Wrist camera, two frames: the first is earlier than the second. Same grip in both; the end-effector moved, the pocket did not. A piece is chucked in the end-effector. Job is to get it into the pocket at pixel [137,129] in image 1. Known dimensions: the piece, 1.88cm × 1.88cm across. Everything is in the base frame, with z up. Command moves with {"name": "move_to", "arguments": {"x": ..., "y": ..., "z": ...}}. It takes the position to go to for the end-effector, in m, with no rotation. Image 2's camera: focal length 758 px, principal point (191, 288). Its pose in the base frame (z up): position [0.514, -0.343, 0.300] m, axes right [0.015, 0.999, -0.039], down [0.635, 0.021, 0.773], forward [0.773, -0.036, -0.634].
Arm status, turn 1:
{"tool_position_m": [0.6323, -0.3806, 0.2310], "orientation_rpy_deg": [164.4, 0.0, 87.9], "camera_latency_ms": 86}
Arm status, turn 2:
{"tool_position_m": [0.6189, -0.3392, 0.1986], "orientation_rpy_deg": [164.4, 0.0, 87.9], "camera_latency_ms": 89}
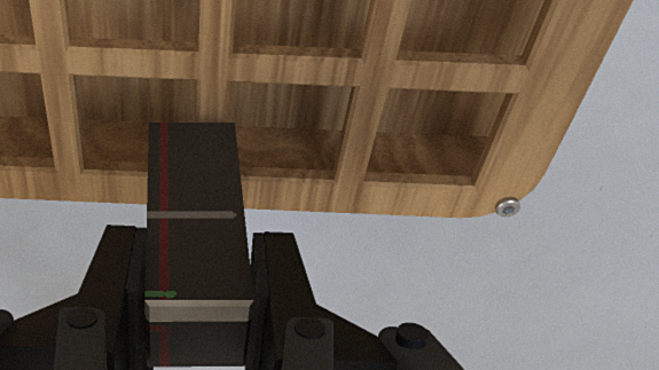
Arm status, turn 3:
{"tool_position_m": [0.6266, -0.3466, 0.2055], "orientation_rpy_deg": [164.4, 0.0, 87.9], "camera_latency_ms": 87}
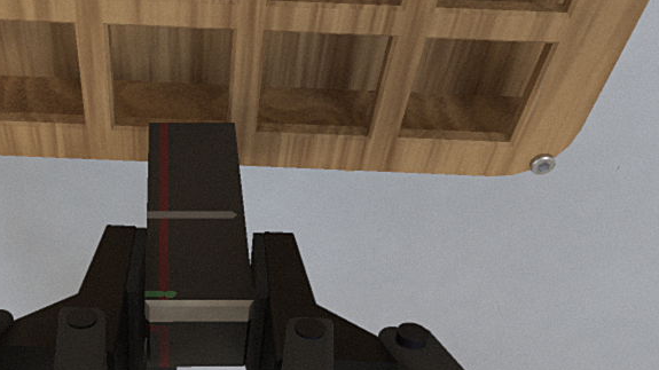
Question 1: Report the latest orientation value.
[164.4, 0.0, 87.9]
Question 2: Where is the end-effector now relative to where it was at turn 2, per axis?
[0.0077, -0.0074, 0.0069]
